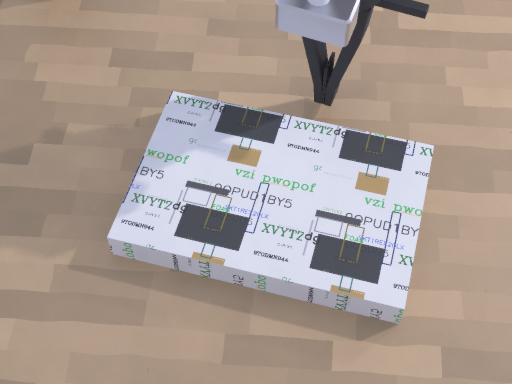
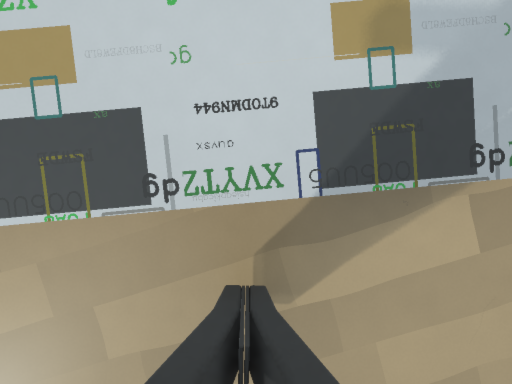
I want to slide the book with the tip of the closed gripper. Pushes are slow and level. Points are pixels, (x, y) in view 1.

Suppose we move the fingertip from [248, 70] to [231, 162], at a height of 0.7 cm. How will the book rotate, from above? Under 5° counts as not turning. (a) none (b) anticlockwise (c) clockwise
b
